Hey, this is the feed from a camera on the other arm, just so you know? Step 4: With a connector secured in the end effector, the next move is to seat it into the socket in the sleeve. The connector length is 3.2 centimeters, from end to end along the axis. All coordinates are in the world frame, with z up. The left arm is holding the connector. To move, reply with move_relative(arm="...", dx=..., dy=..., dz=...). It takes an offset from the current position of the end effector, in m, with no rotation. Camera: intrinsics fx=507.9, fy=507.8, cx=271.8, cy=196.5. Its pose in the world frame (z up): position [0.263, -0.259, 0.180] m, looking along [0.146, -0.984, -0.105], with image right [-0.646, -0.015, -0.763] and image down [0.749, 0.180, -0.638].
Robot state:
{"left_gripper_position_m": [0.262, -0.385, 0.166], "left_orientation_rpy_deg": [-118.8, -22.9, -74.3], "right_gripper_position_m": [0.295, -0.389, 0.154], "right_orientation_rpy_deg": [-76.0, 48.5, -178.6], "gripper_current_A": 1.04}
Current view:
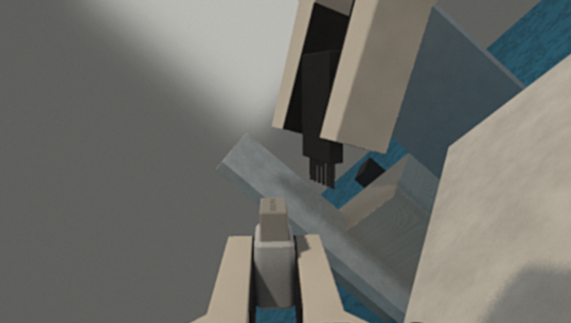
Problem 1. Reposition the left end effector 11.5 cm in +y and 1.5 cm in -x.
move_relative(arm="left", dx=-0.015, dy=0.115, dz=0.000)
